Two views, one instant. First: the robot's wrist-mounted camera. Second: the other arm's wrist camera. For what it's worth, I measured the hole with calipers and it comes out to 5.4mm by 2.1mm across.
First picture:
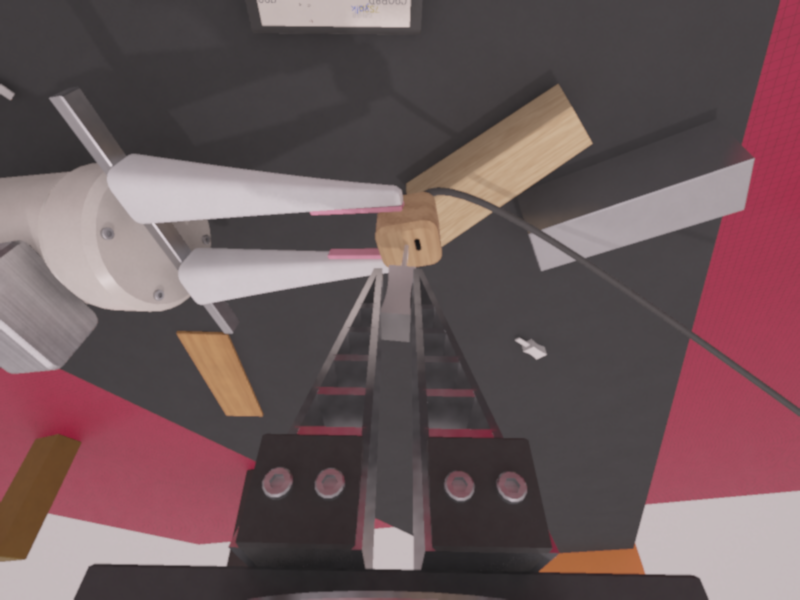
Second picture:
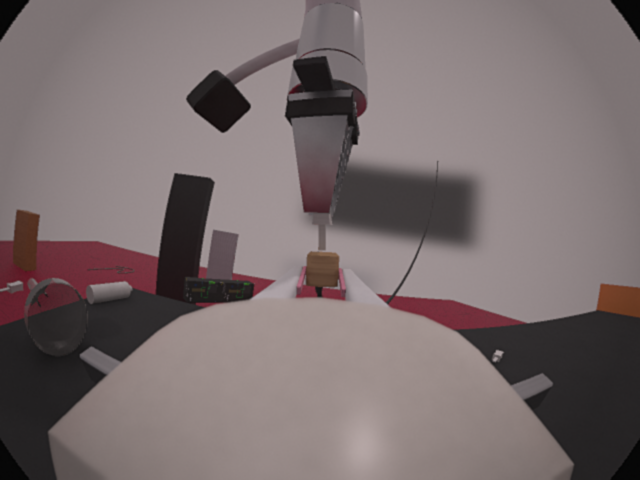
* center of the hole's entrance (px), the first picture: [417, 244]
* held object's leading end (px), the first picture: [406, 249]
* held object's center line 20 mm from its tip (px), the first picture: [400, 288]
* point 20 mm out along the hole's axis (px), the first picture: [418, 284]
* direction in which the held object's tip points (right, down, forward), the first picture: [0.11, -0.67, 0.73]
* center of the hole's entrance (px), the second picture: [320, 251]
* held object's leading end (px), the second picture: [322, 250]
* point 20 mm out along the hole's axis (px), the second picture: [322, 220]
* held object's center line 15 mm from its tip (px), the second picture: [322, 226]
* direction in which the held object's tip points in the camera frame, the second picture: [-0.01, 1.00, 0.05]
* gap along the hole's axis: 0.0010 m
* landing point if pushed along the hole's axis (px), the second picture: [321, 252]
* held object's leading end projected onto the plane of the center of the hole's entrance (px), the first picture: [406, 248]

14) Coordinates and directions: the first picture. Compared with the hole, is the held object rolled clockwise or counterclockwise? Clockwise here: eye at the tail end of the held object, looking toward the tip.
clockwise

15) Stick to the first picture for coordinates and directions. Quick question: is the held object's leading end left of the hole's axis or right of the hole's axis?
left

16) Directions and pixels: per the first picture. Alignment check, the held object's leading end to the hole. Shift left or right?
right

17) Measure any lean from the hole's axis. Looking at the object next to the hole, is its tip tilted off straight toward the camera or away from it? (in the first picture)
Its tip is tilted off away from the camera.

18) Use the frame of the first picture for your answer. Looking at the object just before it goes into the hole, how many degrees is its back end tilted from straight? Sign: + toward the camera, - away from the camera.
+2°

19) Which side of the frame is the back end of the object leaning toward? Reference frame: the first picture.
Left

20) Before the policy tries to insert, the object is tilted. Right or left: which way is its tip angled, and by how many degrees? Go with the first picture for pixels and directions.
Right, 5 degrees

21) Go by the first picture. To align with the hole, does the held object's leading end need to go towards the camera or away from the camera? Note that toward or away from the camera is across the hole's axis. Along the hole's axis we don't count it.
towards

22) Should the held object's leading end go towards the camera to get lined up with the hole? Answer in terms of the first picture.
yes

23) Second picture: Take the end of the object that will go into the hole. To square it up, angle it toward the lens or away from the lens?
Toward the lens
